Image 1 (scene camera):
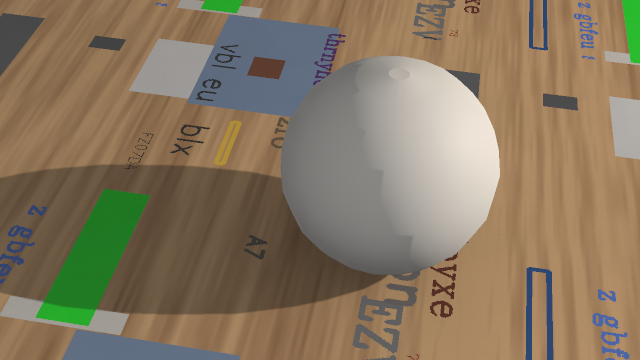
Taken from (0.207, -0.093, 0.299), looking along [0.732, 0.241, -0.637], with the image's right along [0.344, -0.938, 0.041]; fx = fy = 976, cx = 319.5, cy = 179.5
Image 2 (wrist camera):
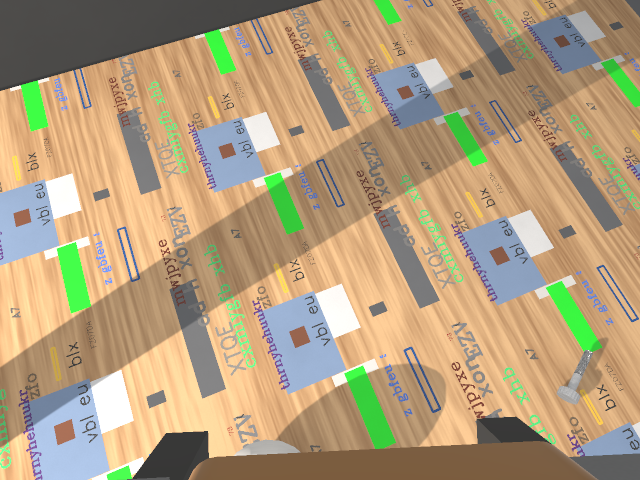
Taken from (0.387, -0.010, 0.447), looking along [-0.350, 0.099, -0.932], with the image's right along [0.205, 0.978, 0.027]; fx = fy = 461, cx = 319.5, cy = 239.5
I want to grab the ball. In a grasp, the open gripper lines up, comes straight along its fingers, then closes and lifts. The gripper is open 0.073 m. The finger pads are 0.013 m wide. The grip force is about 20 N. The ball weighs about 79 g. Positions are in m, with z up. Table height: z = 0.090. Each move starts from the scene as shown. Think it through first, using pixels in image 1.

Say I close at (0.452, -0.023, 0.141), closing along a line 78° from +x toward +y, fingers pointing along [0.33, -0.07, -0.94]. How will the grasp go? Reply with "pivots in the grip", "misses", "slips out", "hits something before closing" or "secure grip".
Open fingertips: (261, 13) and (469, 88)
Their height above the table: 0.051 m
Way in: a finger hits the ball at (459, 85).
Answer: hits something before closing

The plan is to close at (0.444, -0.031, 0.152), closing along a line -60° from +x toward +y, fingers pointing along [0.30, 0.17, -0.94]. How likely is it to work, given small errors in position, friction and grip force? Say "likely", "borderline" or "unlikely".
Open fingertips: (253, 42) and (499, 28)
Their height above the table: 0.062 m
Way in: clear.
Between the pads: nothing. They close 0.001 m to the side of it.
Answer: unlikely

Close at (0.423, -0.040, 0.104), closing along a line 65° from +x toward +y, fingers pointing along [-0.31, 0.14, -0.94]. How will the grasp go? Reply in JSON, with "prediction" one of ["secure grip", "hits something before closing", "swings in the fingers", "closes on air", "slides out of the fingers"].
Open fingertips: (291, 157) and (469, 277)
Their height above the table: 0.014 m
Way in: clear.
The fingers overlap it by 0.049 m from their tips.
Width at the pads: 0.063 m
Once gripped, the pads press on it head-on.
Weight: about 79 g
Center of mass: (389, 165)
The pads can hold that.
Answer: {"prediction": "secure grip"}
